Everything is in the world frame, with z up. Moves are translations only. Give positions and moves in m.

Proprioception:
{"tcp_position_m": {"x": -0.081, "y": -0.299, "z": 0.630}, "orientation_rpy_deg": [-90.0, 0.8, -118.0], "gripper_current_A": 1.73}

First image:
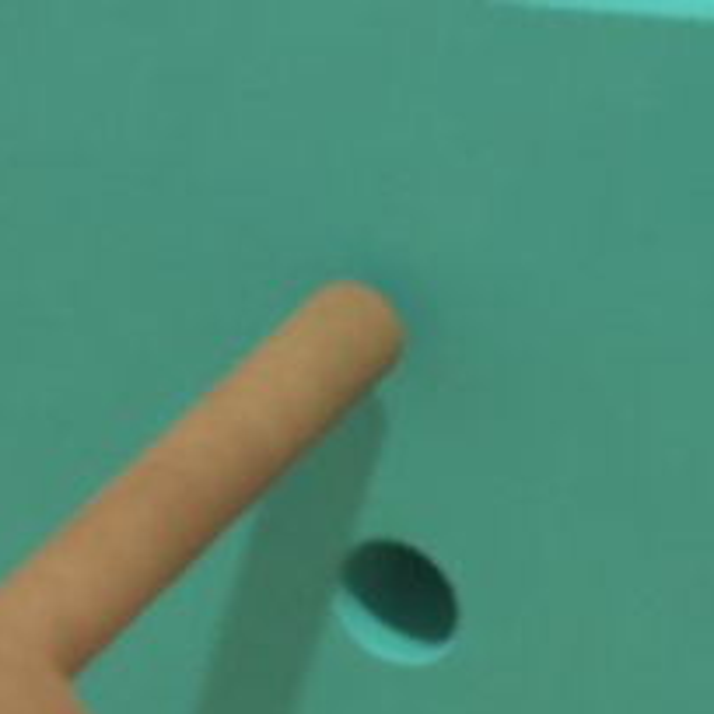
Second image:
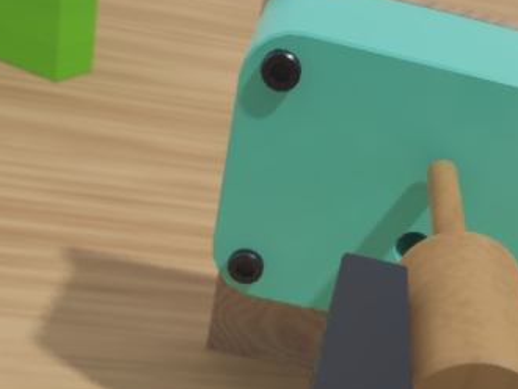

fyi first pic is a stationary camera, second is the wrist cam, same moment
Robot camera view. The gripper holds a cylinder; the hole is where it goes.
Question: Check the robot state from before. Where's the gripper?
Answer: {"x": -0.081, "y": -0.299, "z": 0.630}
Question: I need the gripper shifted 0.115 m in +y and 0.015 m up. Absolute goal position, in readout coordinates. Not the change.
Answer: {"x": -0.081, "y": -0.184, "z": 0.645}
